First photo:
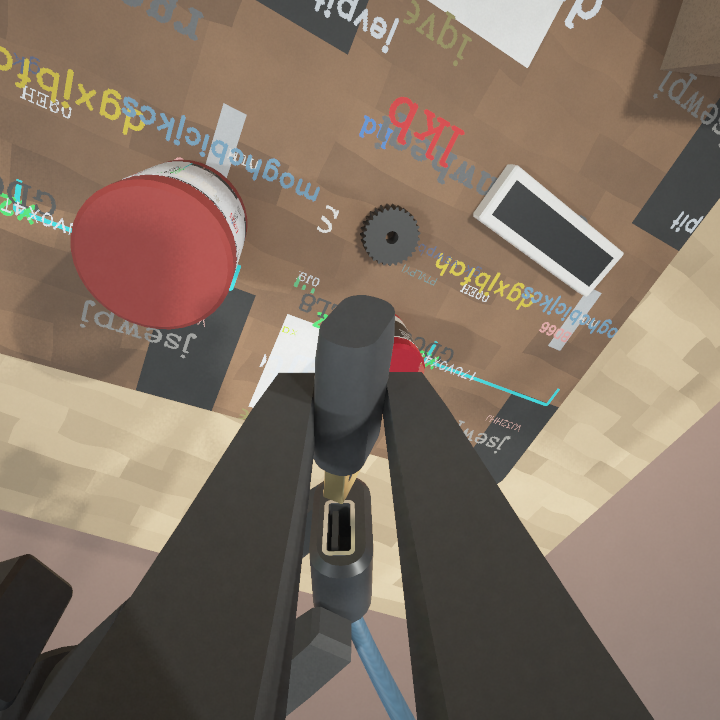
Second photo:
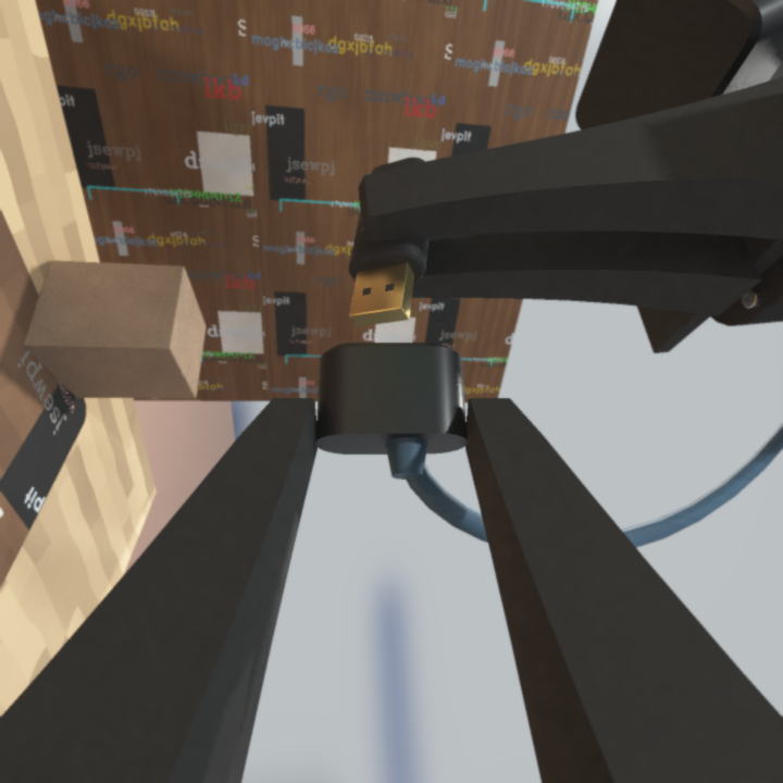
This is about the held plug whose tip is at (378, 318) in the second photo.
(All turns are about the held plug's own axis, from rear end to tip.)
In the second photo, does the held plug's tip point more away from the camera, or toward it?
toward
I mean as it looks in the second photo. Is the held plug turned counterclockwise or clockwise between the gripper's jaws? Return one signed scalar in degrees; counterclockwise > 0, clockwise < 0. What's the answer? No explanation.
23.6
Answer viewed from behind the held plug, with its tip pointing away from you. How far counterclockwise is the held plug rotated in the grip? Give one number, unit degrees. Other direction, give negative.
-23.6
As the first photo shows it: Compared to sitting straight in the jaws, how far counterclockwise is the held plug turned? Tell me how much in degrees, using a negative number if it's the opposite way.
-23.6
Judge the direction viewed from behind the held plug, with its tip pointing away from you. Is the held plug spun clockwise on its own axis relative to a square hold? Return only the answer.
yes
